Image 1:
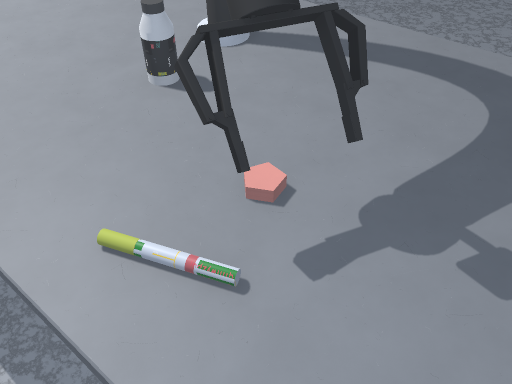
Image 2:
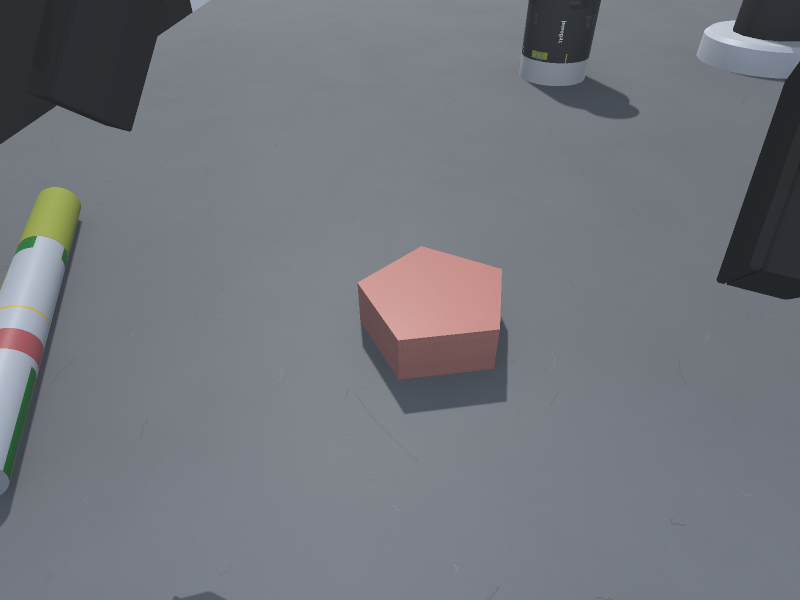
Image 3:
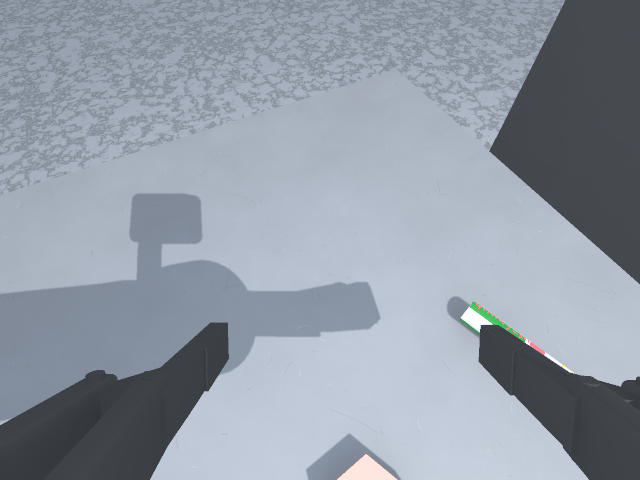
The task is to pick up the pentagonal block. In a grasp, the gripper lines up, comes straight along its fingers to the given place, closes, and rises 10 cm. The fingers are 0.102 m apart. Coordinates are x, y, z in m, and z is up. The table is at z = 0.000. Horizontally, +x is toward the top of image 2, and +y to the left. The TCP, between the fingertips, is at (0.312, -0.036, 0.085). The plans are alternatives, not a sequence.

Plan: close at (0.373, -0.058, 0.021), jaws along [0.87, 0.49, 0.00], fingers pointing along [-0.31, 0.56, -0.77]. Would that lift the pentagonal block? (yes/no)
no

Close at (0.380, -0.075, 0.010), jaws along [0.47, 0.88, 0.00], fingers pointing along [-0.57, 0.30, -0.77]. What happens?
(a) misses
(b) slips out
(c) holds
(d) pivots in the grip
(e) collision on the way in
c

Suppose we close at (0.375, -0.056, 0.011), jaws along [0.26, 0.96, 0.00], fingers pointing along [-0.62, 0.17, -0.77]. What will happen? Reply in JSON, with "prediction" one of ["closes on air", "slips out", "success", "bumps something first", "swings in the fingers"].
{"prediction": "success"}

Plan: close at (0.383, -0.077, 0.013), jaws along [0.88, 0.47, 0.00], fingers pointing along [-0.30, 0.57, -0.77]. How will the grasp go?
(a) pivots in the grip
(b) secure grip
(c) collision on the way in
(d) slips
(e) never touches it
d

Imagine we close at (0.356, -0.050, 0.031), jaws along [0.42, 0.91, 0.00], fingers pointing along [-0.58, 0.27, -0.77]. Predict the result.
The fingers miss it, and close on air.

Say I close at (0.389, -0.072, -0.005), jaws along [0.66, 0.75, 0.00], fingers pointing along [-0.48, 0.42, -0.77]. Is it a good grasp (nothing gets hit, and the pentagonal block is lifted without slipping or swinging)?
No.

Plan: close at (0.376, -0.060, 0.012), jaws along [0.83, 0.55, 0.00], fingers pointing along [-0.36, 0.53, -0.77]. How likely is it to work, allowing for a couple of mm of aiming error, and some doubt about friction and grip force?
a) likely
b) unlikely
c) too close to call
a

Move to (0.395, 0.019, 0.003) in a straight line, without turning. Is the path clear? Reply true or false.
false
